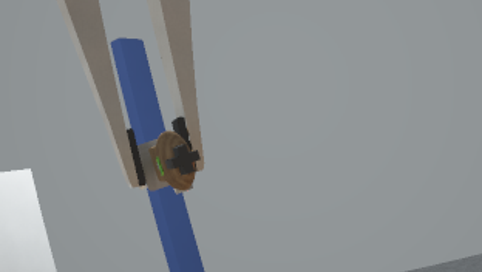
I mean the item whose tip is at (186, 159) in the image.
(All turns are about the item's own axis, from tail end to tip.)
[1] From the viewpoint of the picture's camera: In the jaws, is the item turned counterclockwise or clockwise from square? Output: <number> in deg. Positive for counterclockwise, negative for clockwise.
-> 5
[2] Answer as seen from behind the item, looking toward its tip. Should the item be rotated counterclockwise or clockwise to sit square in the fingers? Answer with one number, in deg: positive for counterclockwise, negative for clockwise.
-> 5
